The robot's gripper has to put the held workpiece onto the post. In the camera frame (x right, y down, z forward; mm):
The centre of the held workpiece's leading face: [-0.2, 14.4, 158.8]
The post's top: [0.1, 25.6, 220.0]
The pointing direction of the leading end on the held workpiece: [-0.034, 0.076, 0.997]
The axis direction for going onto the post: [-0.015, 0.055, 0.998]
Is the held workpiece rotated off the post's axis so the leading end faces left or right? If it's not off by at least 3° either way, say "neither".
neither

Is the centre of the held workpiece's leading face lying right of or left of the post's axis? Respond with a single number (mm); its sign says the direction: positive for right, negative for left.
-1

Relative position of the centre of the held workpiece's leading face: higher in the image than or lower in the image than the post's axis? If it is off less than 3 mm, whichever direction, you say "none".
higher

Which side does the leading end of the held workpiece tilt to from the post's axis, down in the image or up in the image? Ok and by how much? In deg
1° down
